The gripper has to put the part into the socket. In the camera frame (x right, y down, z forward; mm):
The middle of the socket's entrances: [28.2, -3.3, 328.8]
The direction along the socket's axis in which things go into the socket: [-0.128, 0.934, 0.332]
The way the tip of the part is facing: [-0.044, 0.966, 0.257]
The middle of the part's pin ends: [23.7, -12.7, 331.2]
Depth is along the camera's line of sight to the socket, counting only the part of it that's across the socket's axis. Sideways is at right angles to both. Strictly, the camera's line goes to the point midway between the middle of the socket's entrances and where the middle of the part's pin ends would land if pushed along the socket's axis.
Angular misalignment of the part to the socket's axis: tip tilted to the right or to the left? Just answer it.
right
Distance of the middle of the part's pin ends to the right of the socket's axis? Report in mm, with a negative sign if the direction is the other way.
-6
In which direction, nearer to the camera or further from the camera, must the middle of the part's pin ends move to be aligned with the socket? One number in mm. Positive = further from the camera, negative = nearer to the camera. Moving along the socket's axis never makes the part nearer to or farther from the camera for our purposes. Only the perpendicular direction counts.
-5
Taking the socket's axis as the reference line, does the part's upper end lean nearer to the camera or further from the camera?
further
